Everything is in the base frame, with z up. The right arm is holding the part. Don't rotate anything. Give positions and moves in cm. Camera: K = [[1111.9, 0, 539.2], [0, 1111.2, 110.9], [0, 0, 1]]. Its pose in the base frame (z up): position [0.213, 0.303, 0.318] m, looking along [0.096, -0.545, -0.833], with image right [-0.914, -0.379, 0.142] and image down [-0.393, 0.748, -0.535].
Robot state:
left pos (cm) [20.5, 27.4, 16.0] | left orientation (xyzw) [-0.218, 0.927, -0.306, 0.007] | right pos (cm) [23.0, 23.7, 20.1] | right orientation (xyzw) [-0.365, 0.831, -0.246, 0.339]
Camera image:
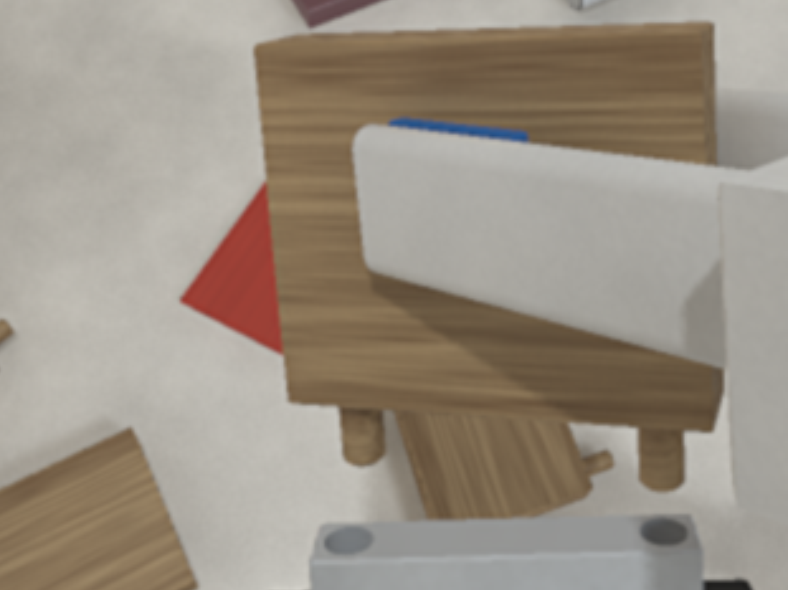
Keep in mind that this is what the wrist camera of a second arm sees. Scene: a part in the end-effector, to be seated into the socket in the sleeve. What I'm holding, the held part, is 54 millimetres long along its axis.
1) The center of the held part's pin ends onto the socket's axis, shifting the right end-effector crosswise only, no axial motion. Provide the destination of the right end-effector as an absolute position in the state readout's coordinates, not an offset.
[23.0, 23.9, 20.3]
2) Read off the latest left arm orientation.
[-0.218, 0.927, -0.306, 0.007]
